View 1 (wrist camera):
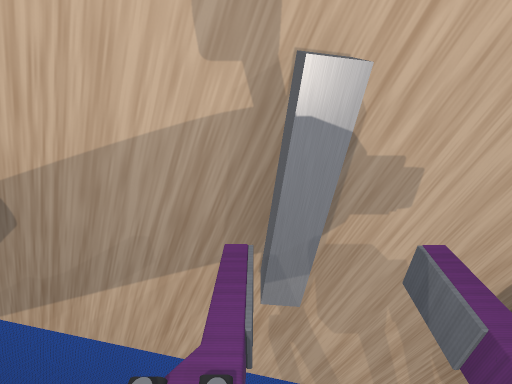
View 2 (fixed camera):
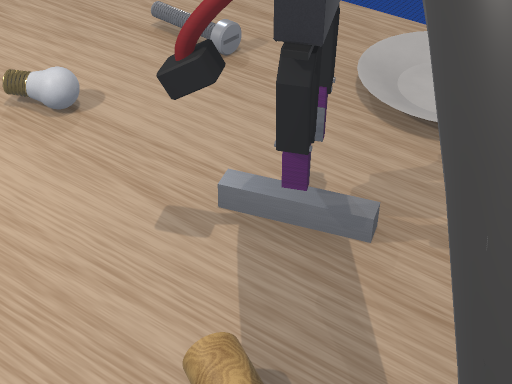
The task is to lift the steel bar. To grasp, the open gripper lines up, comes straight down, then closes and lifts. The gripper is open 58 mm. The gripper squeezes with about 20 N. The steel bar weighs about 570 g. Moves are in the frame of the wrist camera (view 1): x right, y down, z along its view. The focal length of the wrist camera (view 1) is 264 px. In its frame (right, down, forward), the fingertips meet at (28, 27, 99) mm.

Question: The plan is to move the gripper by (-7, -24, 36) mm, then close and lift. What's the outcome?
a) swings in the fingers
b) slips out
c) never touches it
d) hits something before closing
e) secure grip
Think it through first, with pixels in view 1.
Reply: Open fingertips: (241, 197) and (354, 197)
Their height above the table: 9 mm
Way in: clear.
The fingers overlap it by 16 mm from their tips.
Width at the pads: 24 mm
Once gripped, the pads press on it head-on.
Weight: about 570 g
Center of mass: (298, 201), 0 mm horizontally from the middle of where it's gripped
The pads can hold that.
Answer: e
